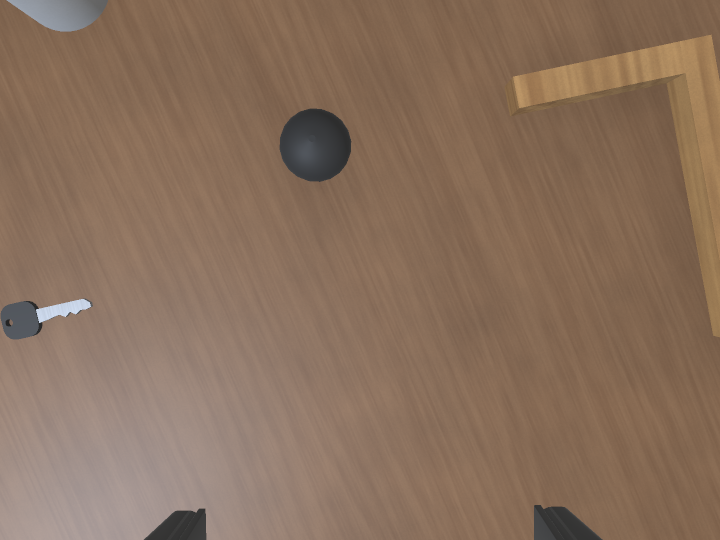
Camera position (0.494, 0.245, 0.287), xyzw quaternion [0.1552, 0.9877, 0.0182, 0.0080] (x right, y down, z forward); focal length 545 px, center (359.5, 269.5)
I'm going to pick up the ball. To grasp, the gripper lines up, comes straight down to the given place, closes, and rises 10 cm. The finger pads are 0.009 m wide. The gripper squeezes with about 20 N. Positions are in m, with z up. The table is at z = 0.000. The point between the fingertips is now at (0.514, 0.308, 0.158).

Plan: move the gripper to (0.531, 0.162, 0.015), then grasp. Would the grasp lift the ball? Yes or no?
No

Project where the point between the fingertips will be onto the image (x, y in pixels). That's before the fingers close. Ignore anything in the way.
(244, 112)

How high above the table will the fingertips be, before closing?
0.015 m
